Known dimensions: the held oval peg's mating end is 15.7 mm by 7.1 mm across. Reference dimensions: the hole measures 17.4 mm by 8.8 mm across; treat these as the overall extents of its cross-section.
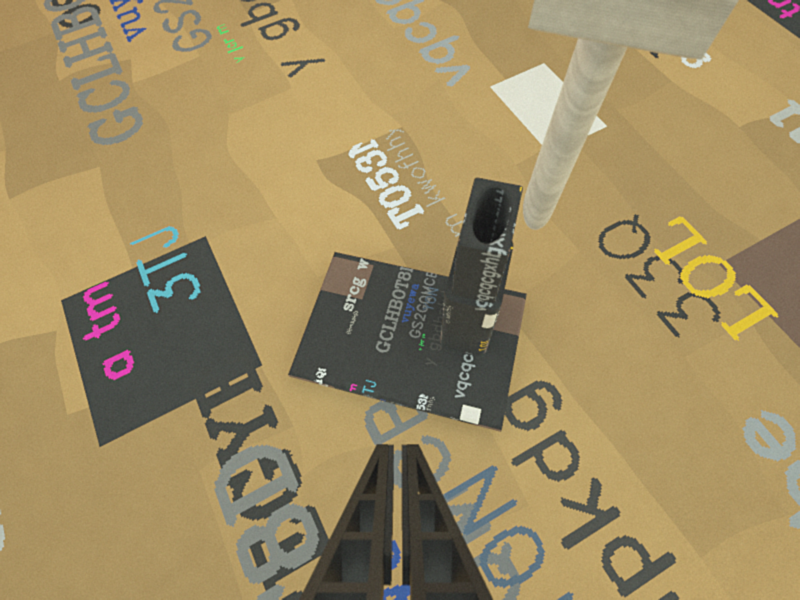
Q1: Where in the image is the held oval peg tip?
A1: (539,201)
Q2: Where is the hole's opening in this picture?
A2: (491,213)
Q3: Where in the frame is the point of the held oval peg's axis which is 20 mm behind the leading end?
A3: (563,141)
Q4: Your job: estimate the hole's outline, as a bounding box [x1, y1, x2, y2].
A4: [472, 186, 510, 242]
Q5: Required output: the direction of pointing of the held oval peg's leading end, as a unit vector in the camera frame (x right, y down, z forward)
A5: [0.03, 0.40, 0.92]
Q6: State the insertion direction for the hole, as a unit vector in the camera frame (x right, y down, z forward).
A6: [0.04, 0.44, 0.90]
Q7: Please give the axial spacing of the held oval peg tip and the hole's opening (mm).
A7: 8.6
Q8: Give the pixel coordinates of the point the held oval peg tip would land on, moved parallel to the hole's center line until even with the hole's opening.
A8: (532,222)
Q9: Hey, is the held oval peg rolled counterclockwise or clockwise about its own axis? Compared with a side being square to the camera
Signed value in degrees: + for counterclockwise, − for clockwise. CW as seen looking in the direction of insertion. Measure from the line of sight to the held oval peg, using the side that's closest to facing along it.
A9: 6.8
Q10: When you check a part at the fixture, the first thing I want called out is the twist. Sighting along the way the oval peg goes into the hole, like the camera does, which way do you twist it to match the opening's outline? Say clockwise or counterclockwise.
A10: counterclockwise
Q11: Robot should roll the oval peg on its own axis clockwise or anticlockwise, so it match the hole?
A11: anticlockwise
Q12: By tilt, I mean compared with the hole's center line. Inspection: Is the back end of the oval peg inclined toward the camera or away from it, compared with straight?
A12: The back end is inclined 2.4° toward the camera.
